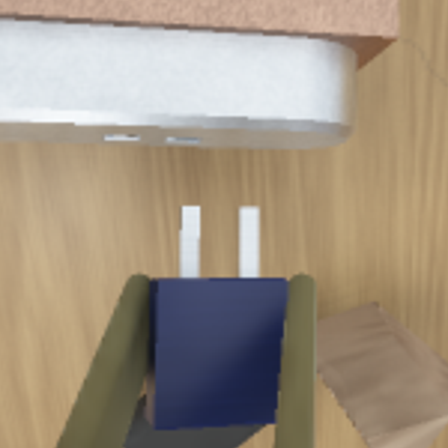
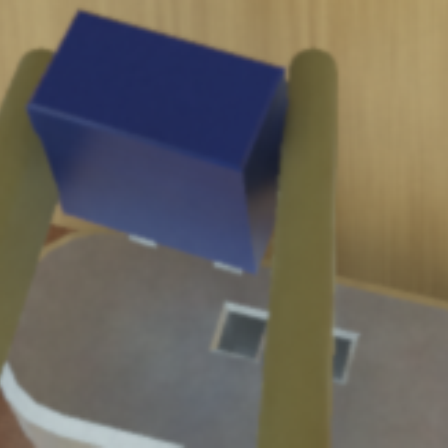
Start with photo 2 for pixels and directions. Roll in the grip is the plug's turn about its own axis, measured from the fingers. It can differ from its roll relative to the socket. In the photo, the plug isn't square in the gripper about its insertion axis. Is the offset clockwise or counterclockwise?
Clockwise

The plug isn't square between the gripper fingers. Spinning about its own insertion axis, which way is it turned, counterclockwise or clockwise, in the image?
clockwise

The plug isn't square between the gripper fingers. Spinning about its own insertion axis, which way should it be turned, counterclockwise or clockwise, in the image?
counterclockwise

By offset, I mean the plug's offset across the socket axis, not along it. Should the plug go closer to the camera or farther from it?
Closer

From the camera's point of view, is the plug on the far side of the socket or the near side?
The far side

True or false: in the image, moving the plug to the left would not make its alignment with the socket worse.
False

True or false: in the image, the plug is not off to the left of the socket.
False

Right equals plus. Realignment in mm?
6.8 mm

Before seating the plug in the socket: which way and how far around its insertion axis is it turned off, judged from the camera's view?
clockwise 4°

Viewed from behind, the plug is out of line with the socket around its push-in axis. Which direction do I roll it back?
Counterclockwise

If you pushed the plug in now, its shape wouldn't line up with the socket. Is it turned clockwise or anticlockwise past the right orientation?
It's turned clockwise past it.
